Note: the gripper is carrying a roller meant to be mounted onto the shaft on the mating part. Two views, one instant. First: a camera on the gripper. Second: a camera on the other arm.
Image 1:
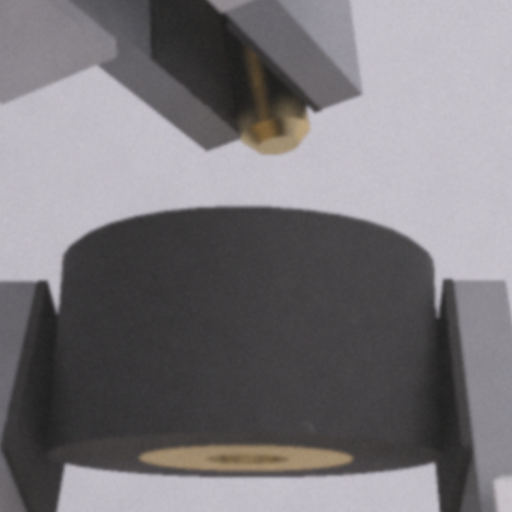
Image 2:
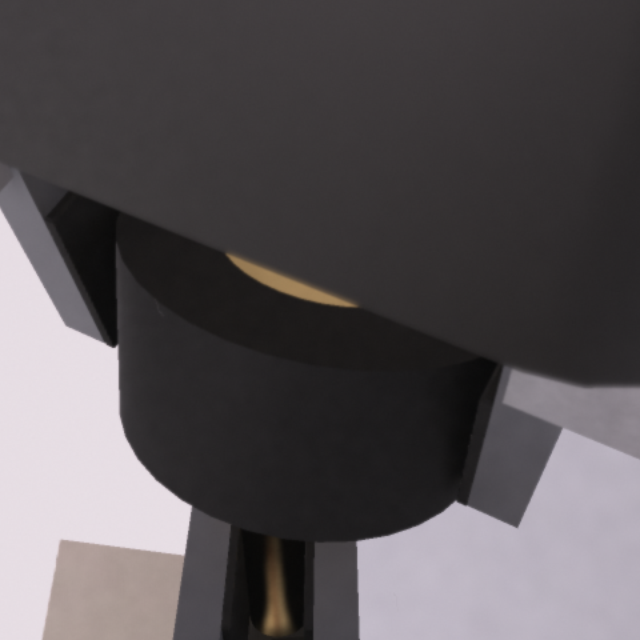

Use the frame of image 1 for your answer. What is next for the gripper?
Tilt the roller's tail end 10° right, pivoting on its leading end. Shift the roller 5.7 mm right. Then slide it straight on.

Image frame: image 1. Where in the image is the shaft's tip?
x=278, y=146

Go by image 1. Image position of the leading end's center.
x=249, y=265

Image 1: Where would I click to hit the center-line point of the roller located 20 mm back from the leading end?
x=246, y=442

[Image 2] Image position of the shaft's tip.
x=270, y=488

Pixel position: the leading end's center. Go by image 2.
x=305, y=411

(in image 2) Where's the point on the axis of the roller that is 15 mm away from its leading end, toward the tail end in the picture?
x=324, y=301

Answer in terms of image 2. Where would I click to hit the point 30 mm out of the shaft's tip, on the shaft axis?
x=255, y=275

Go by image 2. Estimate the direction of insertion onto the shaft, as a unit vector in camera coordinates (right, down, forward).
[0.00, 0.79, 0.61]

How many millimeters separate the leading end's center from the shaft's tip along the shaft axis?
14.1 mm

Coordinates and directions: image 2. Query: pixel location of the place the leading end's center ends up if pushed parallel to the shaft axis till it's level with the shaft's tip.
x=308, y=502

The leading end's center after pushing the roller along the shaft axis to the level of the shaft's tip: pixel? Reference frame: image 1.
x=231, y=153

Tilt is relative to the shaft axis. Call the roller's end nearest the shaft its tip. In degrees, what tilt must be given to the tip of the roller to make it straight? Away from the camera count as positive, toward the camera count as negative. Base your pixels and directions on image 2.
-5°

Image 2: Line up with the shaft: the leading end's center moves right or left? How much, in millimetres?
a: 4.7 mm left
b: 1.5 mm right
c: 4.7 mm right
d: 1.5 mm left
a

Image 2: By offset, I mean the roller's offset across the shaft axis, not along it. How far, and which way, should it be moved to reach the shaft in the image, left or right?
4.7 mm left
